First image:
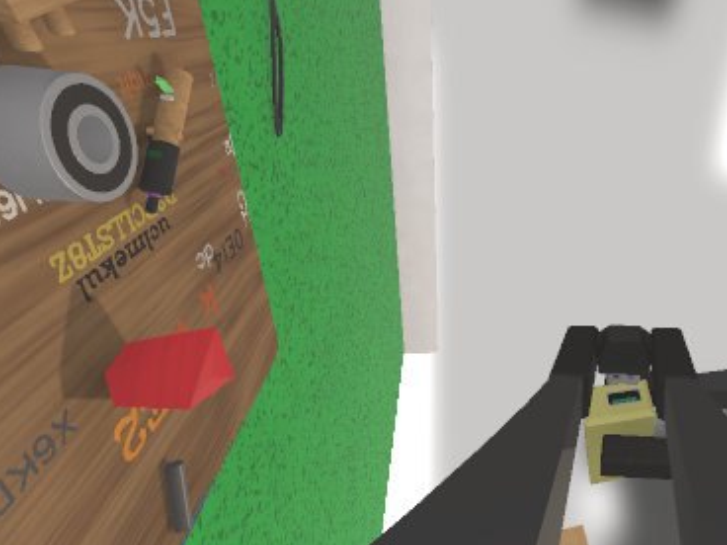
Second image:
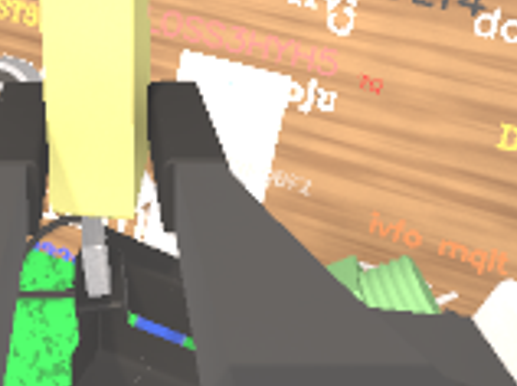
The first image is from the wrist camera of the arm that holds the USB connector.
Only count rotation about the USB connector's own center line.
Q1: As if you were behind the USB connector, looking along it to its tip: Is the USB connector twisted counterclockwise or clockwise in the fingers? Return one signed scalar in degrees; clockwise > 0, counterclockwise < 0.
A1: 0
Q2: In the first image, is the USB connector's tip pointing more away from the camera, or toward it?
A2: Away
